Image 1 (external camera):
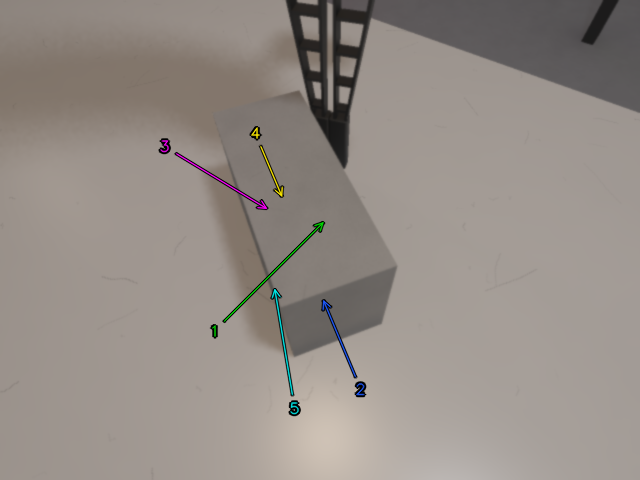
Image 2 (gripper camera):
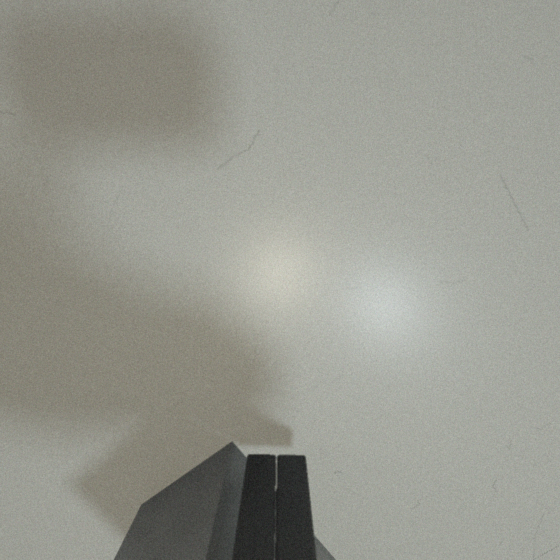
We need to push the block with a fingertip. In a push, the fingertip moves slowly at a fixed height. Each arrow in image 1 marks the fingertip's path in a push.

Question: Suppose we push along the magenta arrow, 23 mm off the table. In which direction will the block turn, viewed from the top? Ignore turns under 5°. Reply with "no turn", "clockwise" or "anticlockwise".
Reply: clockwise
